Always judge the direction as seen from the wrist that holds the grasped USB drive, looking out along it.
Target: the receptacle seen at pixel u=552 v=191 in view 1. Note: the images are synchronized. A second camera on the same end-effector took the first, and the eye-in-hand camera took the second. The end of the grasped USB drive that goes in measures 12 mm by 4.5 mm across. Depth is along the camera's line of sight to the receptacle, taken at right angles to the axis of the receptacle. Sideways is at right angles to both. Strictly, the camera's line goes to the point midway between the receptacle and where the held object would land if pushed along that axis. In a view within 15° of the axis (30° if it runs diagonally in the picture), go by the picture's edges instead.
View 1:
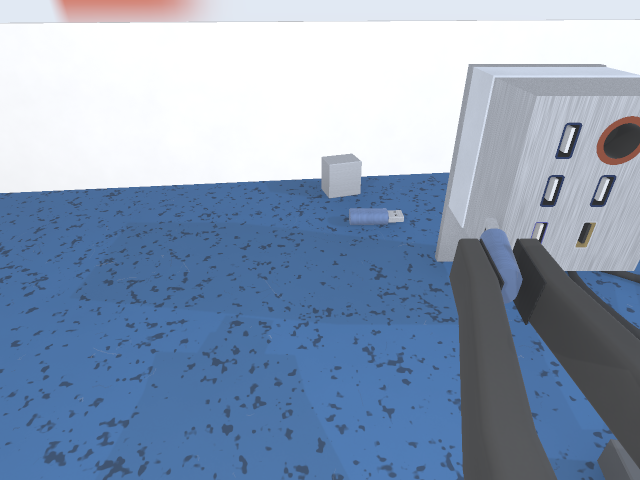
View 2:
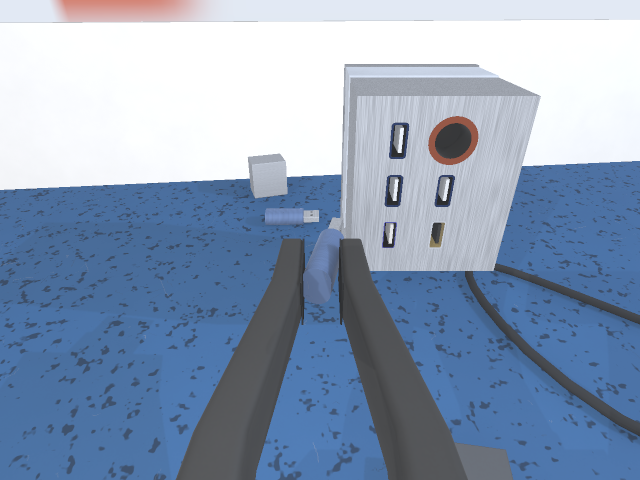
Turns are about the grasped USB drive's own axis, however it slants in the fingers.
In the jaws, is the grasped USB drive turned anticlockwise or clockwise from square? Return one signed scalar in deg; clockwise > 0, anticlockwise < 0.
2.3
